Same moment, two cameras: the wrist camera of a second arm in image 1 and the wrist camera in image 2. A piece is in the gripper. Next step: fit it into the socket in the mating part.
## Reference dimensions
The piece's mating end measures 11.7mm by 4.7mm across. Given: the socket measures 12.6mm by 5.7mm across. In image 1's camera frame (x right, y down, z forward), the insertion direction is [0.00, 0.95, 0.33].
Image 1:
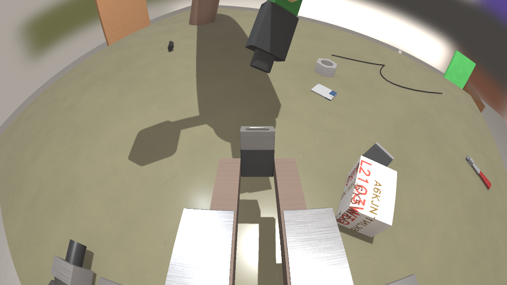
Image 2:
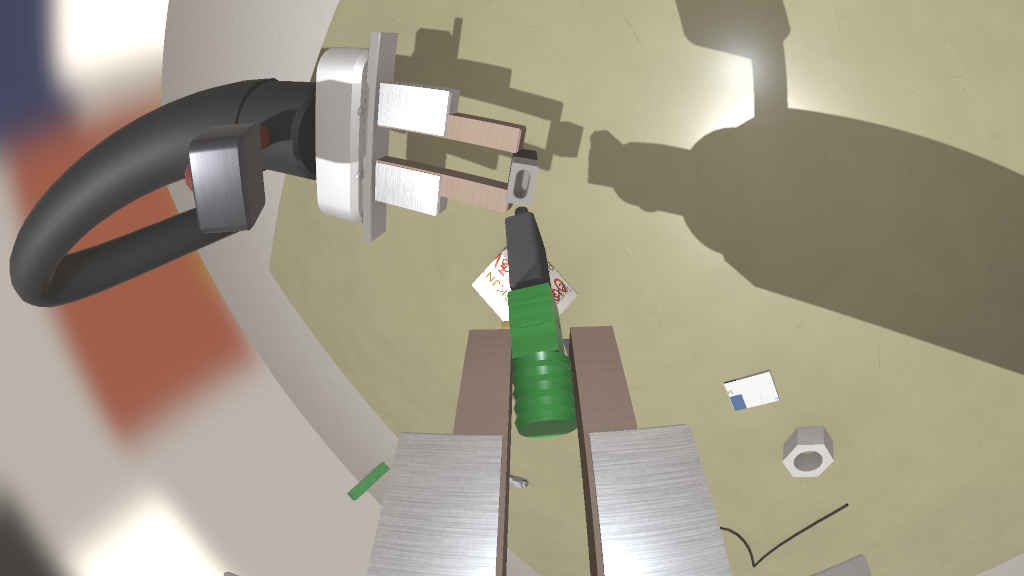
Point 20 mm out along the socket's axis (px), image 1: (257, 90)
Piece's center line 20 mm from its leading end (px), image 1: (271, 34)
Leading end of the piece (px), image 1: (260, 69)
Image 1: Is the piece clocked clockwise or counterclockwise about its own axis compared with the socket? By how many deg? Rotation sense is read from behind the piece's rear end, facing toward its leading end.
Counterclockwise, 25°
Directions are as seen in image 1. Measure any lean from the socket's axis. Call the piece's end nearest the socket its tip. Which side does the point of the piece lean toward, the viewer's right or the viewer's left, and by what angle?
The viewer's left, 18°
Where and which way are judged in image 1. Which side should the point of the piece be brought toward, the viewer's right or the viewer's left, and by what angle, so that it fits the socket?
The viewer's right, 18°
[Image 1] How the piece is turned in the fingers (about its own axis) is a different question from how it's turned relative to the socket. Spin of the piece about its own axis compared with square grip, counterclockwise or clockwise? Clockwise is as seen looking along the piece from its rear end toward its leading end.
Counterclockwise
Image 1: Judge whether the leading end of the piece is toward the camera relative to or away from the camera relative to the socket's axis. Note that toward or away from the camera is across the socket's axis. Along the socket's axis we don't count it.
Away
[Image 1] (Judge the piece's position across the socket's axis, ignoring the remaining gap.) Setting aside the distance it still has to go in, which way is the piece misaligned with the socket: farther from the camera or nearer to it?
Farther
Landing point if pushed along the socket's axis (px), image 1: (259, 128)
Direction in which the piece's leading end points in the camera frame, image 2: [-0.06, -0.80, 0.60]
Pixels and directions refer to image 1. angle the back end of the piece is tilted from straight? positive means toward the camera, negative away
-9°
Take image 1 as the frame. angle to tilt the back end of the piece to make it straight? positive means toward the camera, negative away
+9°
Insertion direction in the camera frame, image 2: [0.02, -0.56, 0.83]
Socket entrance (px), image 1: (257, 128)
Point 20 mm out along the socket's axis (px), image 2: (521, 202)
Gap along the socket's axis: 31 mm
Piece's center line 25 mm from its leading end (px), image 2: (530, 274)
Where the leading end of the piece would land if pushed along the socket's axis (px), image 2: (523, 187)
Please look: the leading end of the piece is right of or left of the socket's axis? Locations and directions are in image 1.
Right
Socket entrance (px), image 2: (521, 184)
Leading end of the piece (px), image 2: (523, 217)
